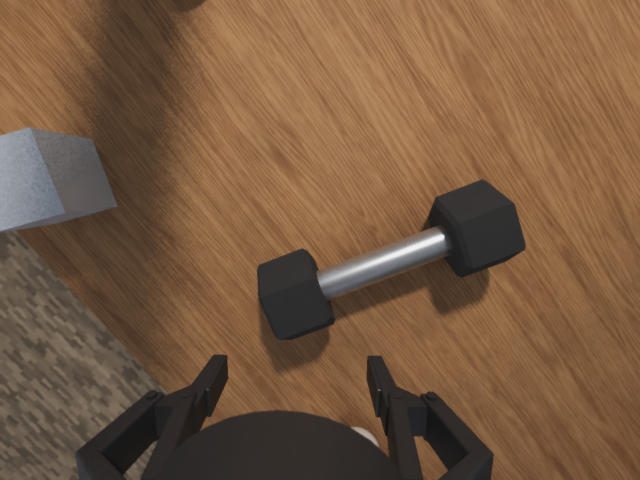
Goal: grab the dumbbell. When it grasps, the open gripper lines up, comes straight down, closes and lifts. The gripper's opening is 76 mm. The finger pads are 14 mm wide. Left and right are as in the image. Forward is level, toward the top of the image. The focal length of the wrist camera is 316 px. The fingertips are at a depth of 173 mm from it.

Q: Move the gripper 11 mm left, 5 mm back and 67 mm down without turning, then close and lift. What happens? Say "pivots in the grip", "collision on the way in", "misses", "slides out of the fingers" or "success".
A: slides out of the fingers
